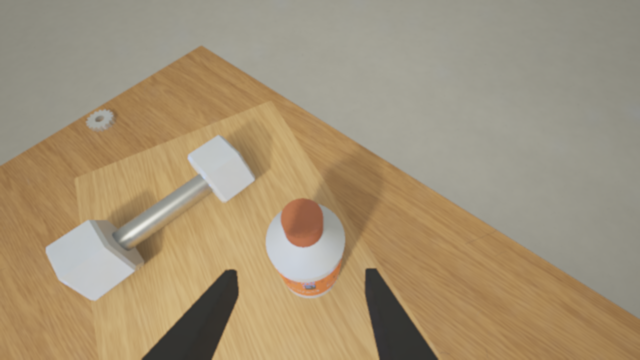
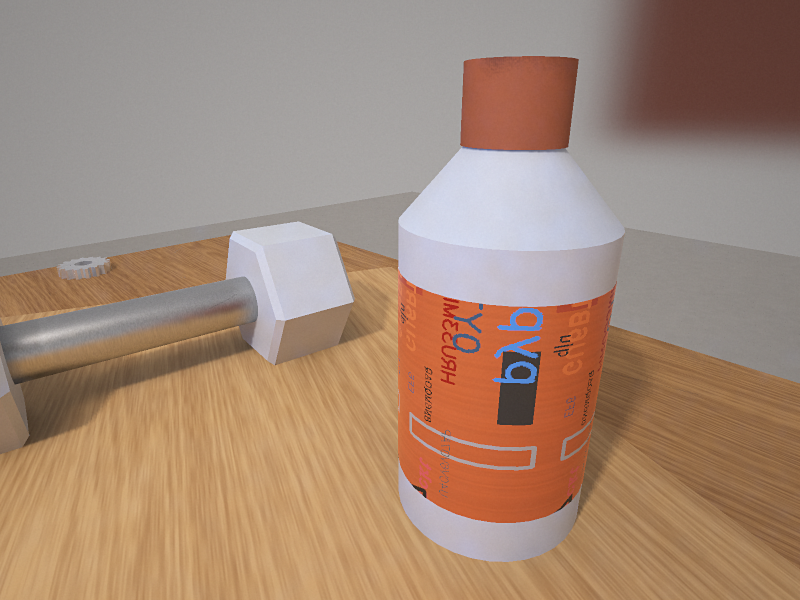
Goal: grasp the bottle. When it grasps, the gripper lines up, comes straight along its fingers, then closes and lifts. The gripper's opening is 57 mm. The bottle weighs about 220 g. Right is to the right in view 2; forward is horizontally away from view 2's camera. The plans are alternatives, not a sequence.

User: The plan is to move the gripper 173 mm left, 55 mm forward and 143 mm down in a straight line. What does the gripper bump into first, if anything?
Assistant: The dumbbell

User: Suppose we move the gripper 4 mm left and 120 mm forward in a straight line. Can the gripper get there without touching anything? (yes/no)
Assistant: yes

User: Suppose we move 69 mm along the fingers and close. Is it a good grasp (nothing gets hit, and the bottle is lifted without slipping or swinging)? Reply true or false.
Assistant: true

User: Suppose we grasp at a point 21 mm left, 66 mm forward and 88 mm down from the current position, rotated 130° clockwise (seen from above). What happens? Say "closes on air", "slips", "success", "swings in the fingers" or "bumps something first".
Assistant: slips

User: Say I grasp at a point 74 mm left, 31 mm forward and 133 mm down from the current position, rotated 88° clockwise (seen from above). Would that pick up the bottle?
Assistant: No.

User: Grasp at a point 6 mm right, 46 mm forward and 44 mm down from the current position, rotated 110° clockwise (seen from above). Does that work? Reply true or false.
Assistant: true

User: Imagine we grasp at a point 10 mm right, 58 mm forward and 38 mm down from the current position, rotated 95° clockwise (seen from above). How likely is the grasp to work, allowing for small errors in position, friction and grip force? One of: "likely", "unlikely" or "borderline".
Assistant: likely

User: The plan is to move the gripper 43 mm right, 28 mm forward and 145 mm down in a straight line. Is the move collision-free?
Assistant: No
